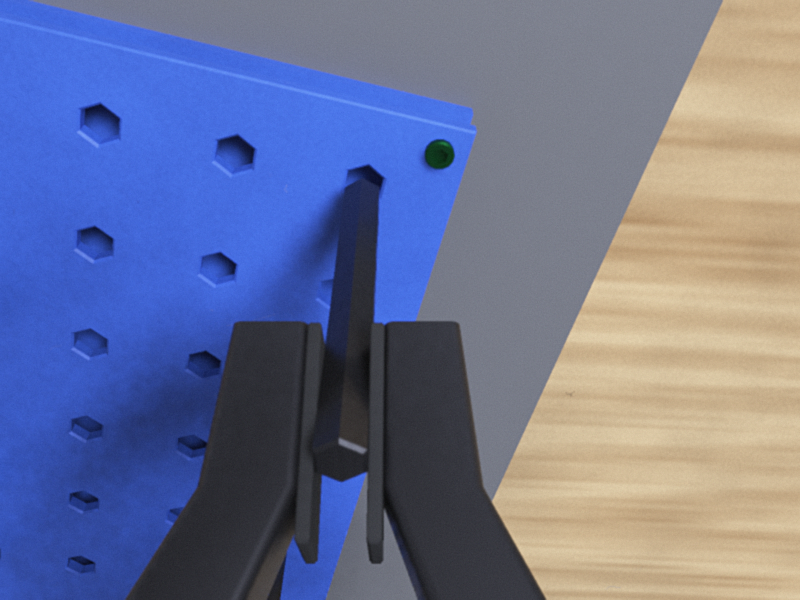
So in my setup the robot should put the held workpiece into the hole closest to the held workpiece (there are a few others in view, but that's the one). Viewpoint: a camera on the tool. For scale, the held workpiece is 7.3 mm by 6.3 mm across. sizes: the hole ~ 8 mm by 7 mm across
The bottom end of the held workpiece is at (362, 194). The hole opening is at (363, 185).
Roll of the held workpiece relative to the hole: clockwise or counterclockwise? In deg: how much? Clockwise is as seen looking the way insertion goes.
Counterclockwise, 14.1°
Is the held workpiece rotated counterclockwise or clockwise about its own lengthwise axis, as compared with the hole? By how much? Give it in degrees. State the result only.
Counterclockwise, 14.1°
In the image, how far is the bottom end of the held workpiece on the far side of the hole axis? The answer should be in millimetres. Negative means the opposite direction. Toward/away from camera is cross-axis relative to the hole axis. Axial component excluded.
0
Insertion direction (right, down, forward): [0.00, -0.57, 0.82]
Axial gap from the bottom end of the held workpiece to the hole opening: 5 mm
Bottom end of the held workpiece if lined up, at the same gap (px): (362, 196)
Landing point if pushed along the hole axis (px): (363, 183)
